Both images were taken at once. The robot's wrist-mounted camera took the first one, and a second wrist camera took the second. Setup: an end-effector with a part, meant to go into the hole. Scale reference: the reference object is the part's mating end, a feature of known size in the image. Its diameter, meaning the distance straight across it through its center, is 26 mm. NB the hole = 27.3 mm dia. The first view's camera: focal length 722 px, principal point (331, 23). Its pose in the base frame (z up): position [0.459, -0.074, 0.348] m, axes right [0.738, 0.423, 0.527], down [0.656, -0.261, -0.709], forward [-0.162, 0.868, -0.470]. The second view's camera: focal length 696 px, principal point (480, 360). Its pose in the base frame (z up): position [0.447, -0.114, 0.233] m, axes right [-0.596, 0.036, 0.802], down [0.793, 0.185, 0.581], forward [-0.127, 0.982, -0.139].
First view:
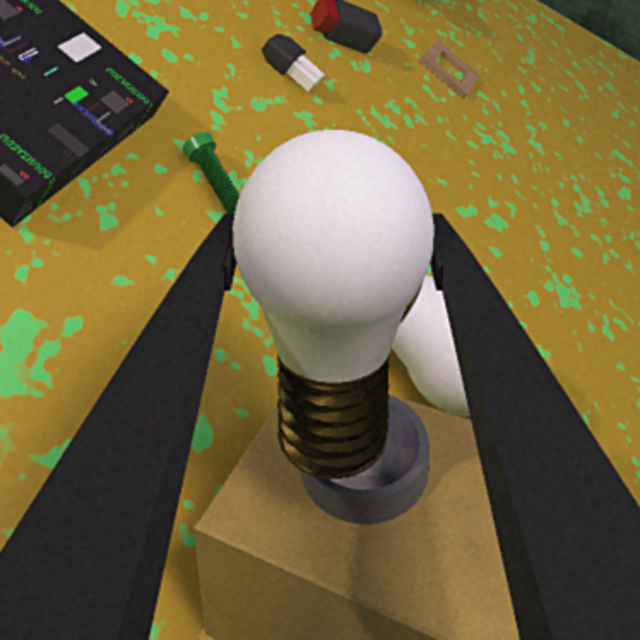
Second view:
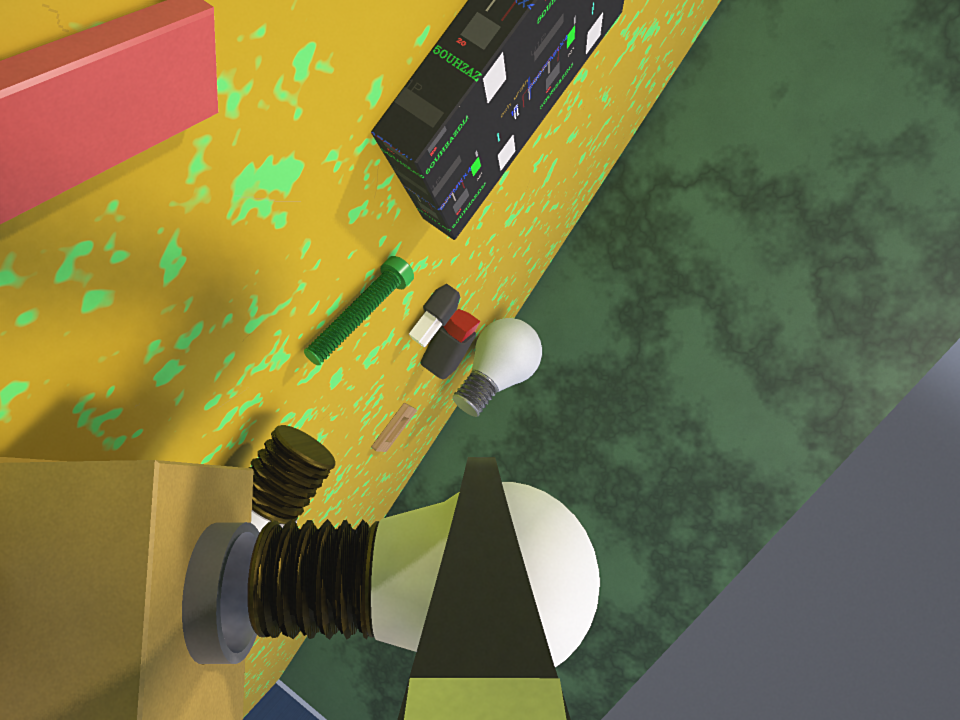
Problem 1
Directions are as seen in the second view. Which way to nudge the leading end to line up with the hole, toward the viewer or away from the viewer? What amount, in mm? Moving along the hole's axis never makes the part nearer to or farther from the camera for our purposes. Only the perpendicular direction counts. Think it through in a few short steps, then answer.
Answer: The second view: leading end at (264, 577), hole at (243, 590)
The first view: leading end at (333, 436), hole at (363, 439)
Let g be the gap along the axis, d the offset away from the second view's camera, and s the offset downward in the second view
s ≈ -2.8 mm
In the second view it looks 4.2 mm out along the axis: 0.94 g + 0.34 d = 4.2
In the first view it looks -7.2 mm across the axis (right is positive): 0.51 d + 0.86 s = -7.2
Solving: g = 7.9 mm, d = -9.4 mm
=> 9.4 mm away

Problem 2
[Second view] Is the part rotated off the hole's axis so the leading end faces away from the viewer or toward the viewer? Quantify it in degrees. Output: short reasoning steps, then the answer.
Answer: If it were straight, the part would be seen about 71° from end-on
It's seen about 74° from end-on
Its back end leans 74 - 71 = 3° away from the viewer, so its leading end points toward the viewer
=> 3° toward

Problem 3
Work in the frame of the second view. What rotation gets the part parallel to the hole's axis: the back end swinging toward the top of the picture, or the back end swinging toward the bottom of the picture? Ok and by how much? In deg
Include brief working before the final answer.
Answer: Leading end at (264, 577)
50 mm back along its center line: (486, 578)
If it were straight, that would be at (486, 574)
The difference has a component of 3.2 px toward the bottom of the picture
At about 4.67 px/mm, that's 3.2 / 4.67 = 0.7 mm
Its back end leans asin(0.7 / 50) = 1° that way, so its leading end points toward the top of the picture
=> 1° up

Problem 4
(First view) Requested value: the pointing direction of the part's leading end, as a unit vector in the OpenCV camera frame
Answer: [0.00, 0.97, 0.25]

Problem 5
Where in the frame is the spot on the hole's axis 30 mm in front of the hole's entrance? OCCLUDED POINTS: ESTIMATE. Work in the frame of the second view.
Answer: (369, 589)

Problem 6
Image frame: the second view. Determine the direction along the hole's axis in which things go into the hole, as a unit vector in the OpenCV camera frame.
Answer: [-1.00, 0.02, 0.03]

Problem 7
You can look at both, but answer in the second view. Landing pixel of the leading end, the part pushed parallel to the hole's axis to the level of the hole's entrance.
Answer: (230, 578)

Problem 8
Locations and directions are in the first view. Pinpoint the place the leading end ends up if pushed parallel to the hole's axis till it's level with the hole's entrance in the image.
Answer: (334, 462)

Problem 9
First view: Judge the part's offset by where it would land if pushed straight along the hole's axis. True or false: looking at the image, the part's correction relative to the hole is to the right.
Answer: True

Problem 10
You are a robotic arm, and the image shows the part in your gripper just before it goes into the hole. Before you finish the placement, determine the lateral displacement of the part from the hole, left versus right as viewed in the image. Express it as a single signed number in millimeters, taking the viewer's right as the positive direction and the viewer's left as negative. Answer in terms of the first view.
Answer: -7.3 mm
